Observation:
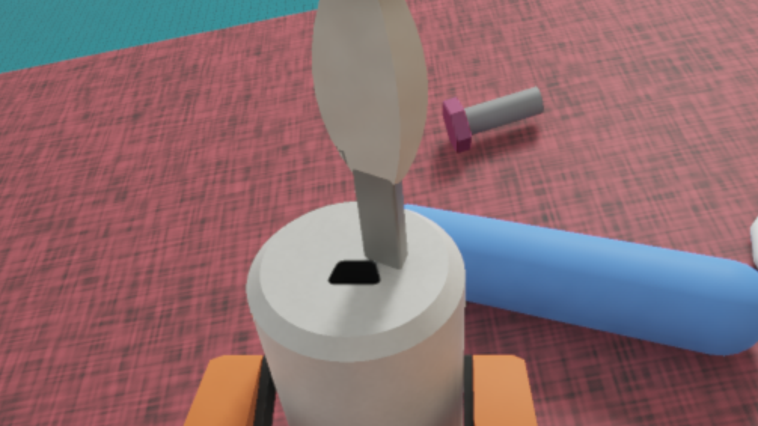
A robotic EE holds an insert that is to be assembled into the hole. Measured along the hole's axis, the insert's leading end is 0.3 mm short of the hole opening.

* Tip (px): [388, 256]
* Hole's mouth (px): [355, 272]
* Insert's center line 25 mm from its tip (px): [367, 49]
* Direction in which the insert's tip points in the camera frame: [0.02, 0.69, 0.73]
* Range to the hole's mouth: 8.6 cm
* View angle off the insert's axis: 50°
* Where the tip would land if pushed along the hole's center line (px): [389, 258]
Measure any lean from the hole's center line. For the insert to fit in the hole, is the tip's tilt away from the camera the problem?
No
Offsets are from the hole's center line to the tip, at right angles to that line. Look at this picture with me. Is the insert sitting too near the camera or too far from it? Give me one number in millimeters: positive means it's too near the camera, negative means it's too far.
-1.7 mm
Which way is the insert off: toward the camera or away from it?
Away from the camera, 1.7 mm.
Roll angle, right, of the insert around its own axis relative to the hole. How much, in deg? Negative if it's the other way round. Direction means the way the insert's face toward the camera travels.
-29
